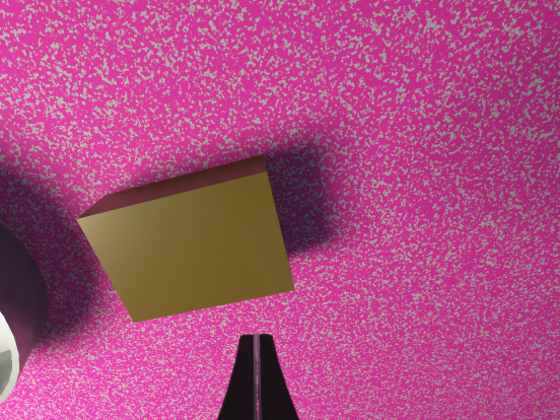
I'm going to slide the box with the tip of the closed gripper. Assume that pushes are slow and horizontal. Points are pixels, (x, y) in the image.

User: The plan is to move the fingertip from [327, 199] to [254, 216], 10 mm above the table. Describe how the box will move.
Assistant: It slides along with almost no turn.
